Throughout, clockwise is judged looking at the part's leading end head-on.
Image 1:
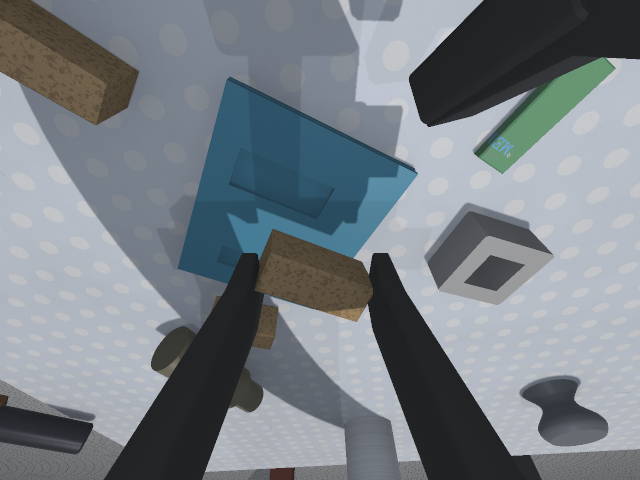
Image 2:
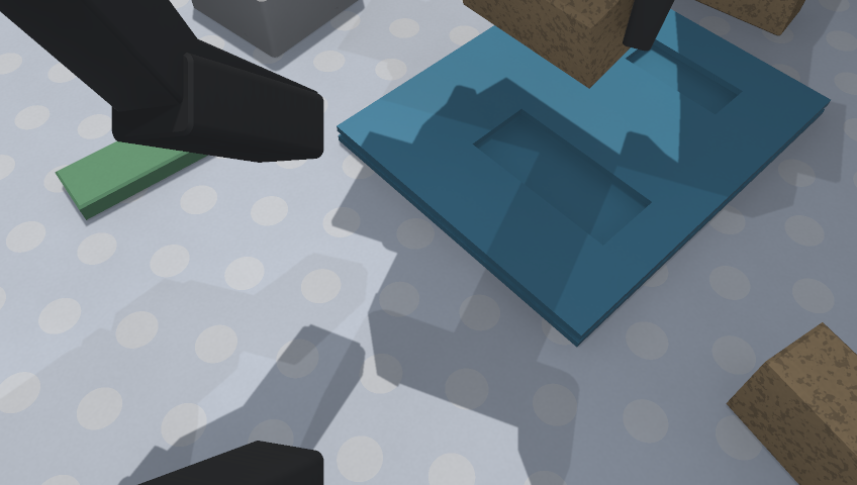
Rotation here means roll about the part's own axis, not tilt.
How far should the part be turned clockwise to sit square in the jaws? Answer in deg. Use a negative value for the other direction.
+25

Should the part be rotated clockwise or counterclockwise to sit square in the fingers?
Clockwise
